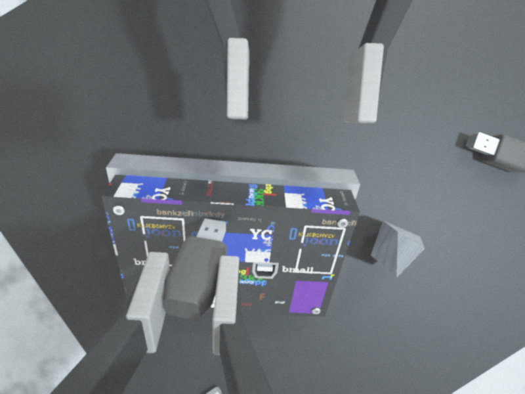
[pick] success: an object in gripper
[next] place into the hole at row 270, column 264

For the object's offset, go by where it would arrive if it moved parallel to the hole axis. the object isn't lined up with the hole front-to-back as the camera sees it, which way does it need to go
back, away from the camera
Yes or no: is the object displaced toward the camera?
Yes
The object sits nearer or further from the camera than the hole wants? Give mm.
Nearer, 25.3 mm.
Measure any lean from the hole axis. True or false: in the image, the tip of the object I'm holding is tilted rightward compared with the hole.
True
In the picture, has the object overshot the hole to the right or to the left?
It has overshot to the left.
